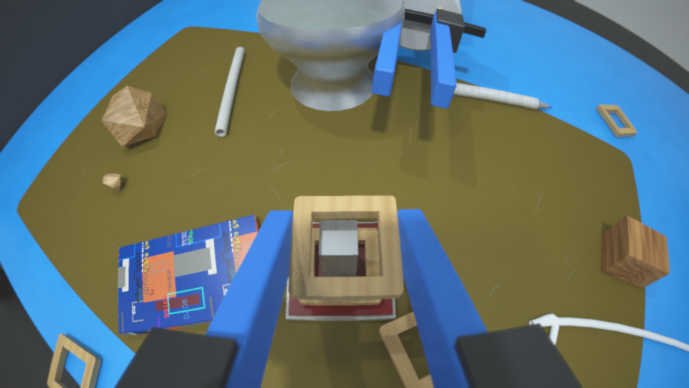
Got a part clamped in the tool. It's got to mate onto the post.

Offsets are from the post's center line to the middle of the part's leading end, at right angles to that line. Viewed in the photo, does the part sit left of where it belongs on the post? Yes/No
No

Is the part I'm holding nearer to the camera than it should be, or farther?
It's nearer than it should be.

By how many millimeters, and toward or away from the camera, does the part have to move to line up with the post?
7.5 mm away from the camera.
